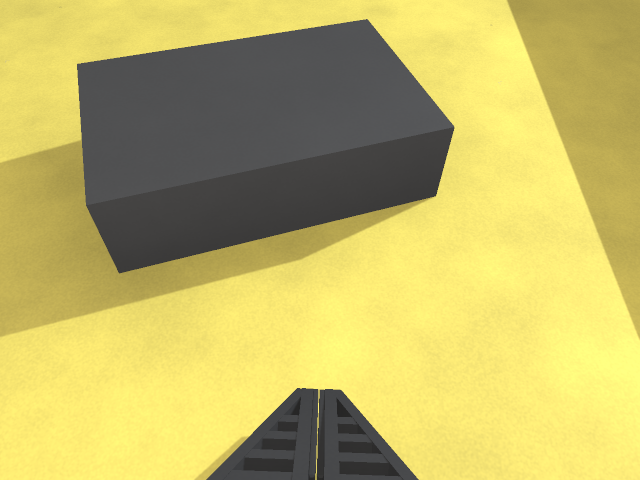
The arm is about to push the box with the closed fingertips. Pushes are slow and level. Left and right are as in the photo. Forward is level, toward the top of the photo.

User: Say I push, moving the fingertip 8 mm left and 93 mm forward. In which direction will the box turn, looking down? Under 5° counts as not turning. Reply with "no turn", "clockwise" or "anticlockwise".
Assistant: anticlockwise
